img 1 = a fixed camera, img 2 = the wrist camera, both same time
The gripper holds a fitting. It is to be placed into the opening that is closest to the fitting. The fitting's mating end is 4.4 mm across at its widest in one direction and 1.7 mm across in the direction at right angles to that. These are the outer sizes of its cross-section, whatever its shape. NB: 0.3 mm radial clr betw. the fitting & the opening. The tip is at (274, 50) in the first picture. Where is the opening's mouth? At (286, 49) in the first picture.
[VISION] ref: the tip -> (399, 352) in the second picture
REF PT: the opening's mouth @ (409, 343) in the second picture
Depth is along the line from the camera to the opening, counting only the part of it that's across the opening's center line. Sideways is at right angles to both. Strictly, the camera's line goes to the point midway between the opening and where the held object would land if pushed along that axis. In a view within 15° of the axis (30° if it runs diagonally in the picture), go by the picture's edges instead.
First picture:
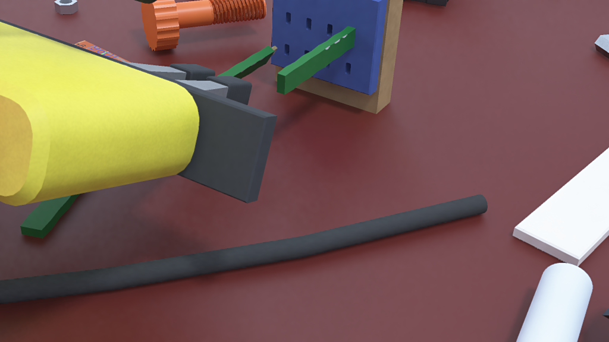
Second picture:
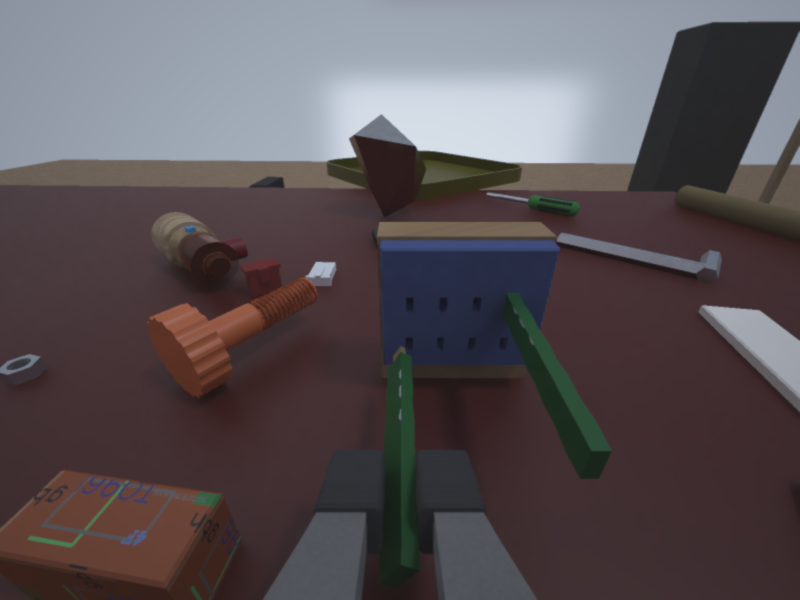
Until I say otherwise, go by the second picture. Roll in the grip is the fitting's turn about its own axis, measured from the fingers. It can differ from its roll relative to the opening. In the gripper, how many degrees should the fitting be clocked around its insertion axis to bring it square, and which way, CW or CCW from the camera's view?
30° CCW
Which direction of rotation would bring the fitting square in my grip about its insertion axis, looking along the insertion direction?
Counterclockwise
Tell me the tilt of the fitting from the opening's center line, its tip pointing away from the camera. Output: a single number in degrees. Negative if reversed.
0
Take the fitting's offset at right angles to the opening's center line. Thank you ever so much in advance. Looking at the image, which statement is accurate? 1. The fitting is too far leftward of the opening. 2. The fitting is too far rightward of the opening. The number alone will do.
1
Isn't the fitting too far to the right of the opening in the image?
No
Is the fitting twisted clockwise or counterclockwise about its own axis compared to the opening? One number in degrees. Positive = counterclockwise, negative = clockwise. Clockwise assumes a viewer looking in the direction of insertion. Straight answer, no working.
-30
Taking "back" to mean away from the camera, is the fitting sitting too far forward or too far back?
too far forward
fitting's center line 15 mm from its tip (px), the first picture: (253, 63)
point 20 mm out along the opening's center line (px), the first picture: (259, 66)
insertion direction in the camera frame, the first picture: [0.51, -0.45, 0.73]
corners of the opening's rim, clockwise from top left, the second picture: (405, 337), (413, 337), (412, 350), (405, 350)
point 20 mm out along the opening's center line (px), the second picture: (411, 391)
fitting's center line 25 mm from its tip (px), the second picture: (399, 420)
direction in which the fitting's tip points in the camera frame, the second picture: [0.00, -0.50, 0.87]
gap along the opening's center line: 5 mm
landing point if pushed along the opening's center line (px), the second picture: (399, 341)
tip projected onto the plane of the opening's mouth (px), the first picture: (280, 46)
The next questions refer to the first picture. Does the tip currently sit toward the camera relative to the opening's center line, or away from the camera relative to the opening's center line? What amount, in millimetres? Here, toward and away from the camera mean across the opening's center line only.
away, 2 mm
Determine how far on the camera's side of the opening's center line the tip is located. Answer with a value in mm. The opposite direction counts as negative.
-2
